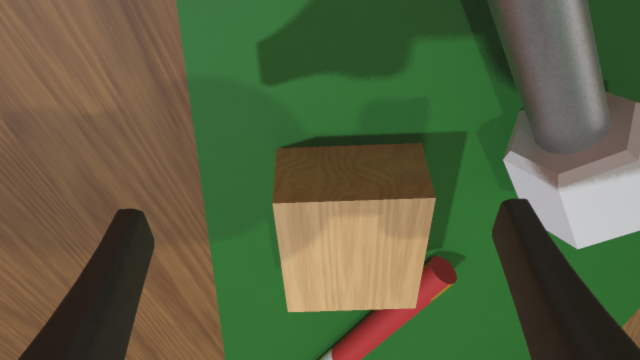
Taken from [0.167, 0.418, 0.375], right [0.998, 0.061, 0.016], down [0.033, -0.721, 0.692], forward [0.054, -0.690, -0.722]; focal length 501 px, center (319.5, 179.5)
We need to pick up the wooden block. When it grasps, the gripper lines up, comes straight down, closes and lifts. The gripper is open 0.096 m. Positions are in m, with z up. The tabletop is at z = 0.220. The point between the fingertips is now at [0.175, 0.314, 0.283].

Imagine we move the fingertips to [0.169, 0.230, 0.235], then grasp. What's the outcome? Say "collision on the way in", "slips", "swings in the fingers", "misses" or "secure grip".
collision on the way in
